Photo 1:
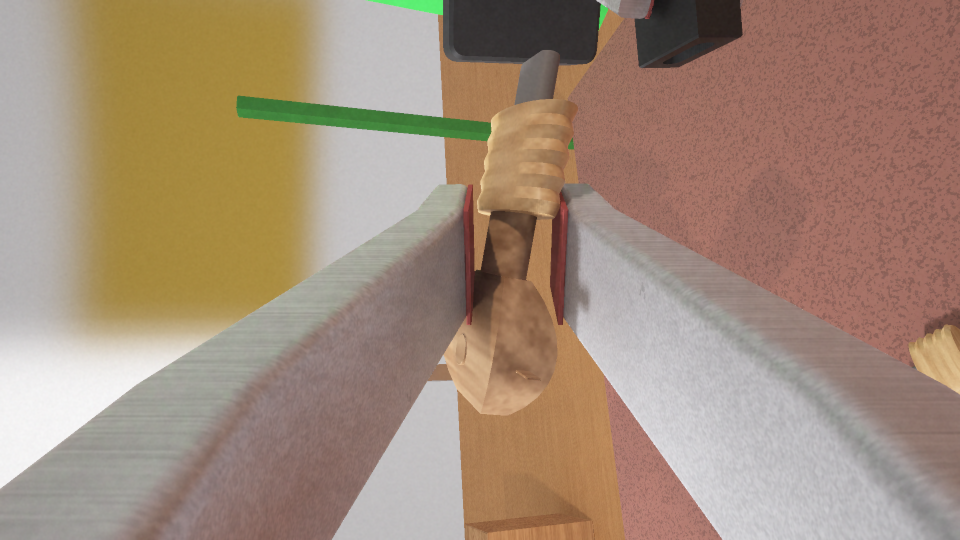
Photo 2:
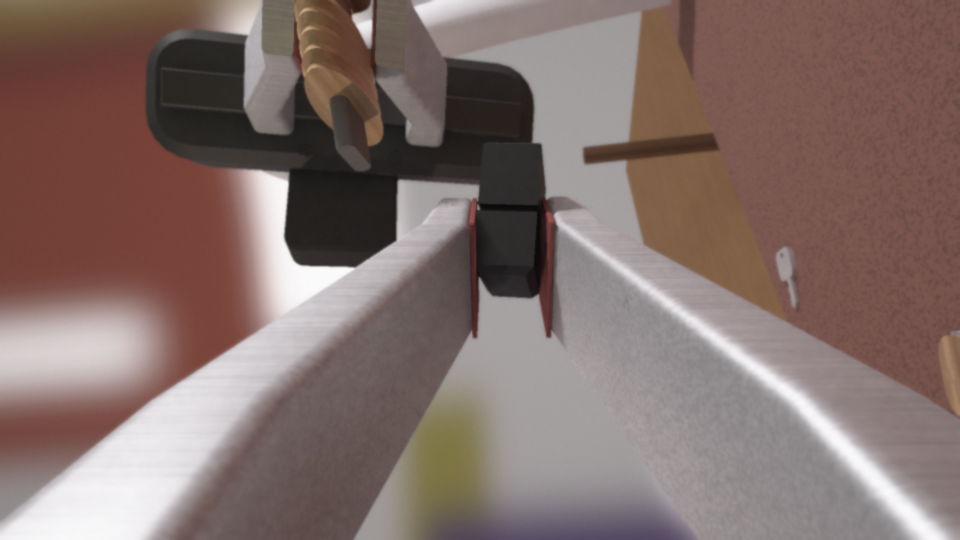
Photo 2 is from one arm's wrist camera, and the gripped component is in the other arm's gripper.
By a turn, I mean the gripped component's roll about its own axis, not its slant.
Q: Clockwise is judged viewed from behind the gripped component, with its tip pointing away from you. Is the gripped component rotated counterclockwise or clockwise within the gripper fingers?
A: clockwise

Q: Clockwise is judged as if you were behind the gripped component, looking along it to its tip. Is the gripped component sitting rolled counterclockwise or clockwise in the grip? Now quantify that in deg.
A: clockwise, 20°

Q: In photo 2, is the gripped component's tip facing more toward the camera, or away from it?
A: toward

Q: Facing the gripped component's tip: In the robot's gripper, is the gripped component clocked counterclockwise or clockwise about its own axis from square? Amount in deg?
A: counterclockwise, 20°
